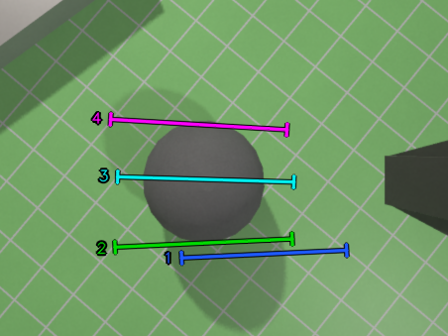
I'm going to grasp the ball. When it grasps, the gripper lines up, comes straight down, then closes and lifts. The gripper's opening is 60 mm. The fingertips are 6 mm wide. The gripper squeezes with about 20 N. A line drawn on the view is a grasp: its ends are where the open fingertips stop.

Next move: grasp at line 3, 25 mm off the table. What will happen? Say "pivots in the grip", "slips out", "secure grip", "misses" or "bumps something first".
secure grip
